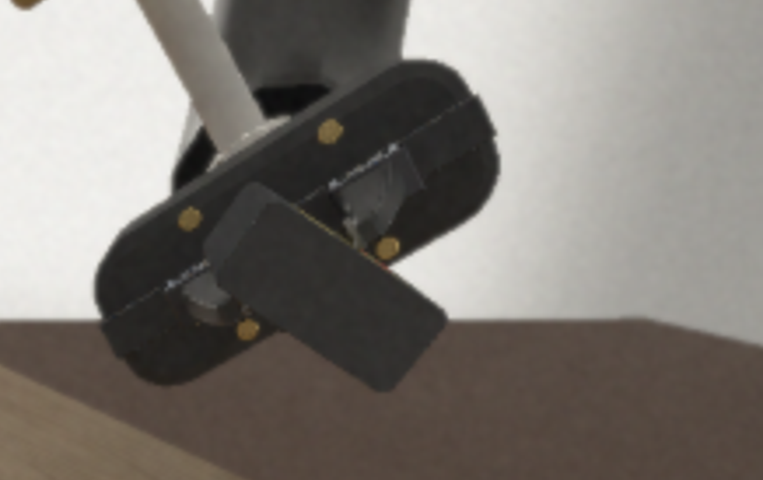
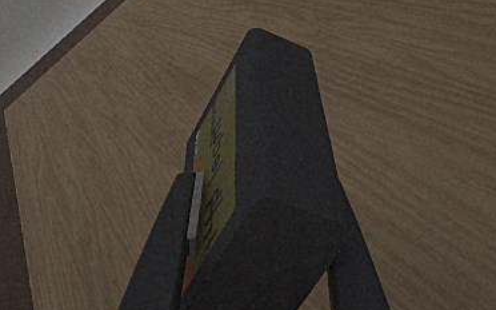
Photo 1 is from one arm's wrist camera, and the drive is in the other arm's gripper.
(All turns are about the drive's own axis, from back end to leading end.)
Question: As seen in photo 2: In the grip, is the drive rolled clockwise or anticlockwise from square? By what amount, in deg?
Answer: 25° clockwise
